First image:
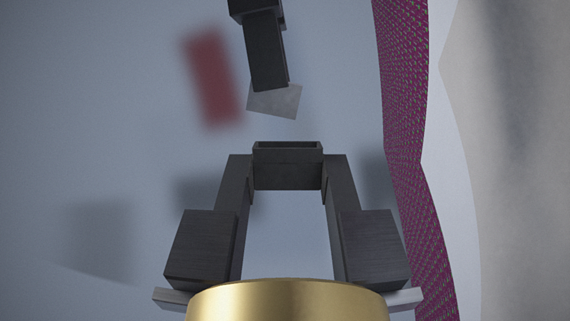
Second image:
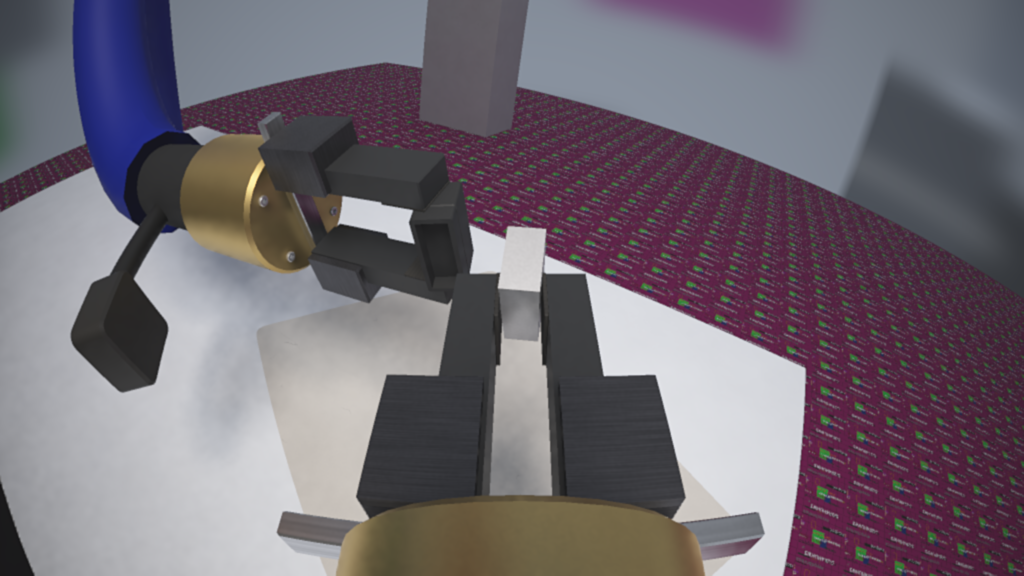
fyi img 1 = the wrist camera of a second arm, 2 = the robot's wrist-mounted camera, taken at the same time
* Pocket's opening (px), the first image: [287, 144]
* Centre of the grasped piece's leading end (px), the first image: [271, 113]
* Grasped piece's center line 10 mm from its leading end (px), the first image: [274, 98]
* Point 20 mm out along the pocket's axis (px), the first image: [287, 107]
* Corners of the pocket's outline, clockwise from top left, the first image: [258, 141], [316, 141], [319, 147], [255, 147]
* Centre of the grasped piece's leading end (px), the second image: [527, 258]
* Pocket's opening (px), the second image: [439, 258]
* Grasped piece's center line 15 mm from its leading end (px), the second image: [522, 297]
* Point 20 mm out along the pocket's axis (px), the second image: [429, 298]
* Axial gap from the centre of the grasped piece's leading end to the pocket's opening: 12 mm
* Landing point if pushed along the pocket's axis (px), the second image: [528, 234]
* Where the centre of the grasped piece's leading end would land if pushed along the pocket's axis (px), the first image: [271, 131]
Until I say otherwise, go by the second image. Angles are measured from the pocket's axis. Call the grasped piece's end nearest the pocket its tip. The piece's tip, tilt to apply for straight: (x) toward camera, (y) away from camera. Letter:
y
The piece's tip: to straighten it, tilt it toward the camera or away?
Away, by 12.0°.
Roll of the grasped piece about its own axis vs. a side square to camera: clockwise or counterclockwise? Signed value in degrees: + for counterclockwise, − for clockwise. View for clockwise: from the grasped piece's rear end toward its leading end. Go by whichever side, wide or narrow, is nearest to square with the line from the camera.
4.6
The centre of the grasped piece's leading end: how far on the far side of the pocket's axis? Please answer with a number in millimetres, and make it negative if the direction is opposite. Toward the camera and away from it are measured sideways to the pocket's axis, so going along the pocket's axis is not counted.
-18
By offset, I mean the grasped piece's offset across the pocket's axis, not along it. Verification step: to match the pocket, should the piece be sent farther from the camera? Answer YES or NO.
YES
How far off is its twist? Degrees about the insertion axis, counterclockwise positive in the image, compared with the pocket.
-3.4
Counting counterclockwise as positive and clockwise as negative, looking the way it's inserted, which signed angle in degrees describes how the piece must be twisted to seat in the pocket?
3.4°
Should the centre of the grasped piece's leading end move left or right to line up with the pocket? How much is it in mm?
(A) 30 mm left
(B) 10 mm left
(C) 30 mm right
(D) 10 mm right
A
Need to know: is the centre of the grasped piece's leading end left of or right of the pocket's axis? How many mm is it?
30 mm right
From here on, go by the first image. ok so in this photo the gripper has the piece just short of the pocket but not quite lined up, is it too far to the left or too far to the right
too far to the left
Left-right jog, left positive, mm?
-9 mm
